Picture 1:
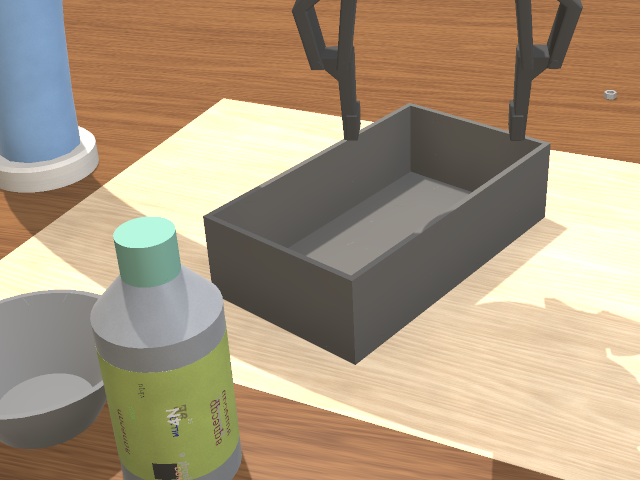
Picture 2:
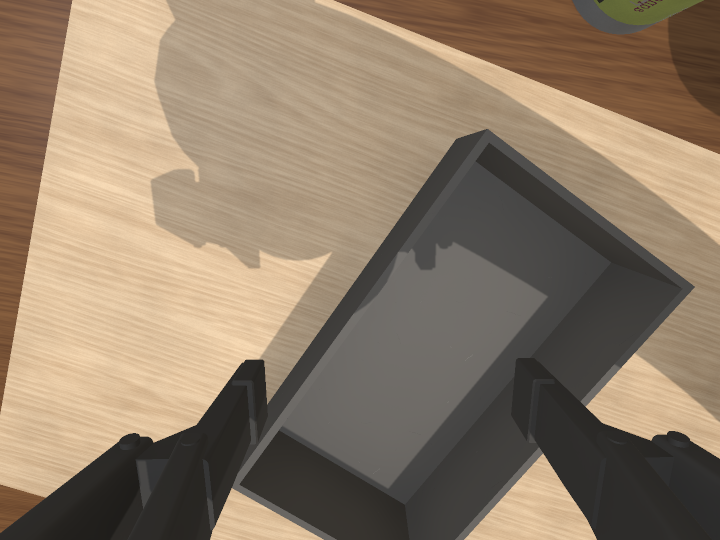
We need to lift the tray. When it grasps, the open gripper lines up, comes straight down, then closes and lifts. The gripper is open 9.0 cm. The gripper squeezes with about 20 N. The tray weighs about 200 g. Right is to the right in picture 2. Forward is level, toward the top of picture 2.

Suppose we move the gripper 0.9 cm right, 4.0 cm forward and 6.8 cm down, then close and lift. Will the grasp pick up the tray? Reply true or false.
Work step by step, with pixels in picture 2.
Open fingertips: (309, 247) and (489, 246)
Their height above the table: 3.7 cm
Way in: clear.
The fingers overlap it by 2.2 cm from their tips.
Width at the pads: 2.0 cm
Once gripped, the pads press on it head-on.
Weight: about 200 g
Center of mass: (433, 358), 7.2 cm horizontally from the middle of where it's gripped
The pads can hold that.
Answer: true

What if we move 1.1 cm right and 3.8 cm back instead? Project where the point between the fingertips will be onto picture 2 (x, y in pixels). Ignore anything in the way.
(417, 477)

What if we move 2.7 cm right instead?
(464, 388)

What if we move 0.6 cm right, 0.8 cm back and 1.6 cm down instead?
(400, 385)

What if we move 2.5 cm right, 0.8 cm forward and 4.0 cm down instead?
(438, 328)

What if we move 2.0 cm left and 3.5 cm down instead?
(339, 348)

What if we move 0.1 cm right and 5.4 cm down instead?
(384, 332)

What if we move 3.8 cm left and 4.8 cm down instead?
(303, 336)

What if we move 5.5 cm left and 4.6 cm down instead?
(267, 338)
